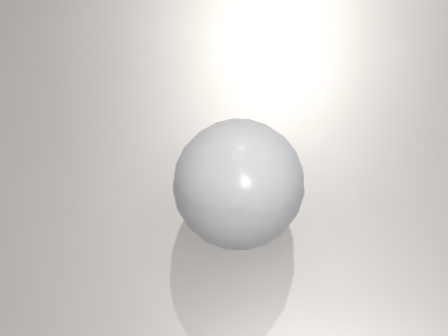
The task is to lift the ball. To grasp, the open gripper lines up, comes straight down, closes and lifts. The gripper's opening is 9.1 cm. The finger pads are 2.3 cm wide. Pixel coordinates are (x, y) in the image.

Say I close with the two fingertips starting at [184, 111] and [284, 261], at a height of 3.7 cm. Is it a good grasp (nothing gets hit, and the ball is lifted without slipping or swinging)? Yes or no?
Yes
